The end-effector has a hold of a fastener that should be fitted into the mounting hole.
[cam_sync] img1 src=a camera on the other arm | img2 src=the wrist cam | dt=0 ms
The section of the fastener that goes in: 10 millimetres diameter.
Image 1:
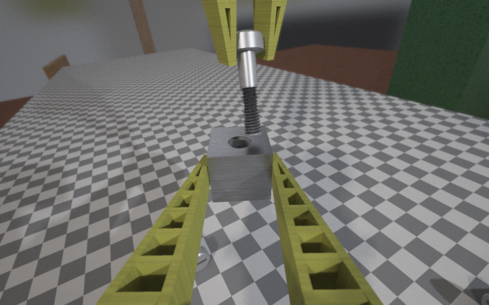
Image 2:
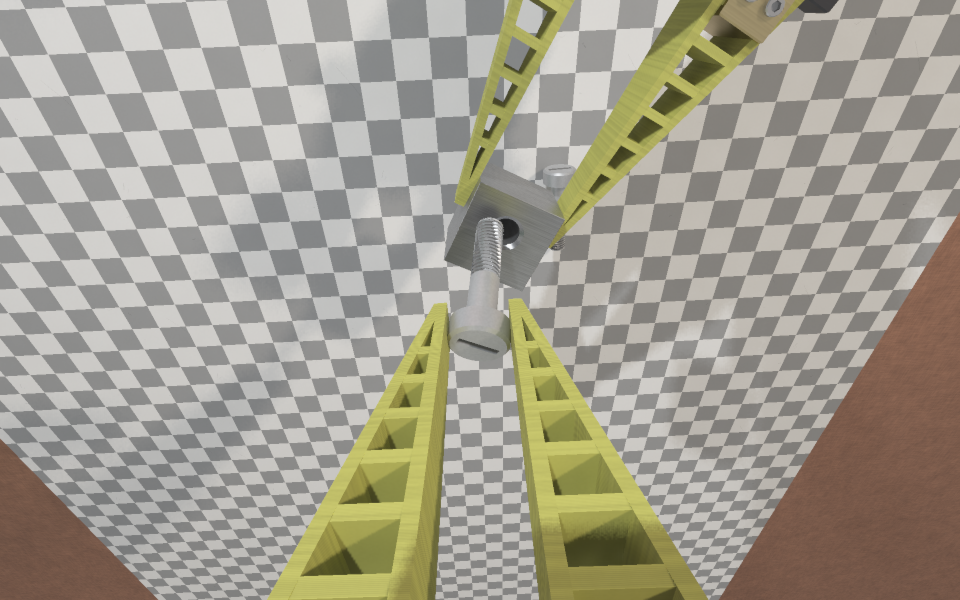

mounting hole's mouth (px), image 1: [239, 141]
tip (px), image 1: [253, 134]
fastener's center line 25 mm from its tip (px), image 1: [249, 88]
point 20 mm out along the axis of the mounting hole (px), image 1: [238, 109]
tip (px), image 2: [490, 227]
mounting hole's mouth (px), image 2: [505, 233]
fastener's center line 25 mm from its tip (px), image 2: [484, 279]
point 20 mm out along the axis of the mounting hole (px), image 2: [509, 257]
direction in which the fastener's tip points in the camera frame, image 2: [0.09, -0.78, 0.61]
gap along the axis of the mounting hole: 5.6 mm
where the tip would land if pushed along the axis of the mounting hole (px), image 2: [489, 221]
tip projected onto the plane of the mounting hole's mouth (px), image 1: [253, 143]

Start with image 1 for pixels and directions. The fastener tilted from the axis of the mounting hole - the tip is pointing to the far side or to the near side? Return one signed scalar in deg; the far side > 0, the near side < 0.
-20

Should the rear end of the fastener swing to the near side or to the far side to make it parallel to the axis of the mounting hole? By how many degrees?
near side, 20 deg

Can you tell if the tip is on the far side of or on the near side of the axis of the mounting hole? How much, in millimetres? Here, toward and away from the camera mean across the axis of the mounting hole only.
near side, 1.6 mm

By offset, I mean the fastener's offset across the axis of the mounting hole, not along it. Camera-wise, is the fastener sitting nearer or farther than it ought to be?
nearer

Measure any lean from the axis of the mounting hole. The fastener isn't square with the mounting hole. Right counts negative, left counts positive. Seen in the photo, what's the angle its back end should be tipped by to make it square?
-4°

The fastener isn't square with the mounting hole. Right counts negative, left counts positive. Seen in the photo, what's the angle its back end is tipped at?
4°

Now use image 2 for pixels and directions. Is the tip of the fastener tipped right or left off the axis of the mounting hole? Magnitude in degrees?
right, 8 deg

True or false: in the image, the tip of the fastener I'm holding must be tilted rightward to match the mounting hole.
False

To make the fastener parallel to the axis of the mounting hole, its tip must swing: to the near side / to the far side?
far side
